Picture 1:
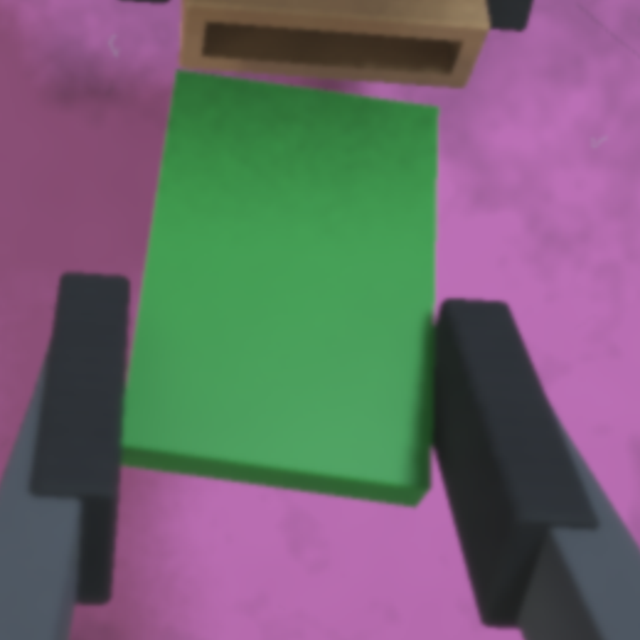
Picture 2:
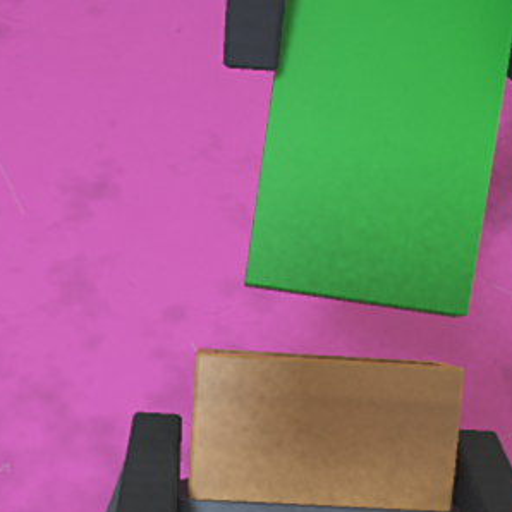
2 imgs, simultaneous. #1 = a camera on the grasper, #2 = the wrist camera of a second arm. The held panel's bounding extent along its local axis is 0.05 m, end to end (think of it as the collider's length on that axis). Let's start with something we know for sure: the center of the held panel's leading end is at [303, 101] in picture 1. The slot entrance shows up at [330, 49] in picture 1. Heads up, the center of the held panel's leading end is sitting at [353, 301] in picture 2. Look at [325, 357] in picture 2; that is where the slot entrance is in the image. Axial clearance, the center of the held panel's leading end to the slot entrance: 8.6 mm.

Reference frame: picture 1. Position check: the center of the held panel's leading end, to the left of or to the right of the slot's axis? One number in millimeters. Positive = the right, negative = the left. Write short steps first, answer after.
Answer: Tip at [303, 101], slot at [330, 49]
Gap along the axis ≈ 8.6 mm
Pushed straight in, it lands at [301, 51]
Its miss has a component of 29.1 px to the left
Scale that way ≈ 7.77 px/mm
Offset = 29.1 / 7.77 = 3.7 mm
Answer: -3.7
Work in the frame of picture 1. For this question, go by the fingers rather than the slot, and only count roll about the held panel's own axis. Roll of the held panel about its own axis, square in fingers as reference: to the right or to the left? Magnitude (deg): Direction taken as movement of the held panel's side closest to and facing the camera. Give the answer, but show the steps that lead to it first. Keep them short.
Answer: Across its tip, its midline runs from [174, 83] to [432, 120]
Square in the fingers, that would run from [174, 83] to [432, 120]
So it's rolled about 0°
Answer: 0 degrees
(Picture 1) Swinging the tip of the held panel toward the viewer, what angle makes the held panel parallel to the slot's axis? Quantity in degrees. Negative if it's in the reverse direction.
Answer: -3
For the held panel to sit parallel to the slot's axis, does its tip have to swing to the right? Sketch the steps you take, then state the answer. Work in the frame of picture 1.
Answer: Tip at [303, 101]
50 mm back along its center line: [270, 477]
If it were straight, that would be at [316, 468]
The difference has a component of 46.8 px to the left
At about 9.59 px/mm, that's 46.8 / 9.59 = 4.9 mm
Its tail end leans asin(4.9 / 50) = 6° that way, so its tip points to the right
Answer: no
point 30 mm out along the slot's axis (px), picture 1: [340, 239]
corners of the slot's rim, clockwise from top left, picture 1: [205, 21], [464, 41], [450, 75], [201, 56]
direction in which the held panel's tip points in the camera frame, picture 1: [0.12, -0.86, 0.49]
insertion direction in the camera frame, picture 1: [0.03, -0.84, 0.55]
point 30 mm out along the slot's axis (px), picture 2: [341, 149]
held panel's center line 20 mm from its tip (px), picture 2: [373, 165]
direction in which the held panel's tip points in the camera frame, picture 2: [-0.14, 0.99, 0.07]
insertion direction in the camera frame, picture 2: [-0.06, 0.99, 0.14]
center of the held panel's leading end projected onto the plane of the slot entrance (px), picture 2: [348, 358]
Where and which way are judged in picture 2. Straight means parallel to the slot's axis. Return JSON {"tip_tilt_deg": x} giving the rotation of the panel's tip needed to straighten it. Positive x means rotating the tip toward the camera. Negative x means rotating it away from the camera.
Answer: {"tip_tilt_deg": -5}
